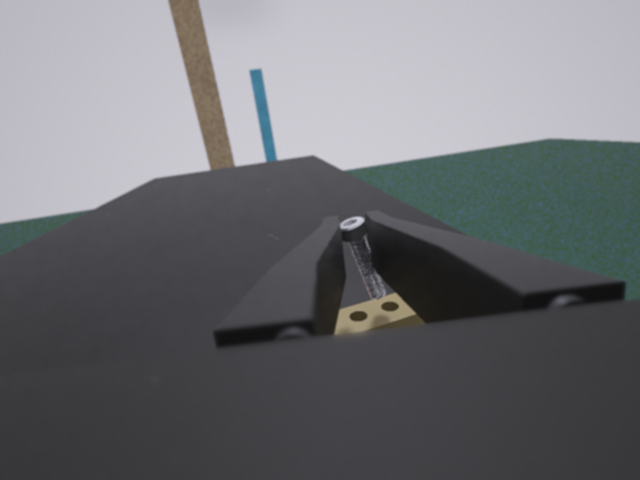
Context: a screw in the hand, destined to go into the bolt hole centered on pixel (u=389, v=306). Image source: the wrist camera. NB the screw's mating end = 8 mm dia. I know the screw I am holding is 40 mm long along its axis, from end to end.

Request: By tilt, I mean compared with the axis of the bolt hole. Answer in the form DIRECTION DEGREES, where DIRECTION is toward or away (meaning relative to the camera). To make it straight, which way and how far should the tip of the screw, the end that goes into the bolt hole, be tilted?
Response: toward 3
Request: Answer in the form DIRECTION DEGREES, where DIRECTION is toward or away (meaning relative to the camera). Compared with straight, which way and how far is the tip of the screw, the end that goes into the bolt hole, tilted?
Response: away 3
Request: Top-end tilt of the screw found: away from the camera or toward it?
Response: The top end is tilted 3° toward the camera.
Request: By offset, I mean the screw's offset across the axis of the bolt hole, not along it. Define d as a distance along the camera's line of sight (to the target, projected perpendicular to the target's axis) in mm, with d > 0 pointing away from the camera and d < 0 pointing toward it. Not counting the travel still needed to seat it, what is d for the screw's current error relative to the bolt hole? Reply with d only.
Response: -5.4
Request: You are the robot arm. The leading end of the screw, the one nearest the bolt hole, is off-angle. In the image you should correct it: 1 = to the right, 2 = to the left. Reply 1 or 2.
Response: 2
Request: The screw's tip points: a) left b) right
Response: b
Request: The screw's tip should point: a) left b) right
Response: a
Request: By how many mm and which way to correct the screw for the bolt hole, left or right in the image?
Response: 5.4 mm right
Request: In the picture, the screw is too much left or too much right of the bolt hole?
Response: Too much left
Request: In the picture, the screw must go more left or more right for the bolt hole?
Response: More right
